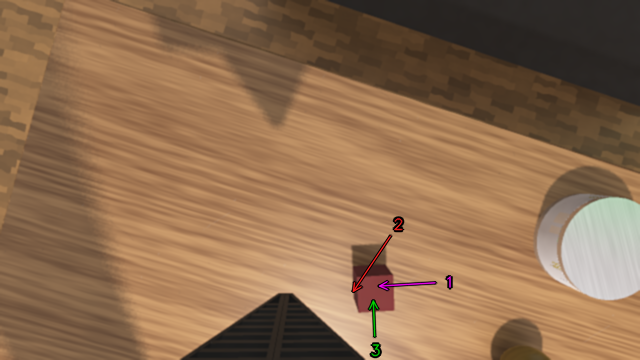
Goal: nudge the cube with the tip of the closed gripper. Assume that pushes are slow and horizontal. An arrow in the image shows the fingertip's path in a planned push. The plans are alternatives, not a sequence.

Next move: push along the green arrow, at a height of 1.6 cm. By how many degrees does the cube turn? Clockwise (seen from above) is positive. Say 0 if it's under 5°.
0

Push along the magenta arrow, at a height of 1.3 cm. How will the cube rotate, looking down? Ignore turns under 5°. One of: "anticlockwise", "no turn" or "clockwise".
no turn
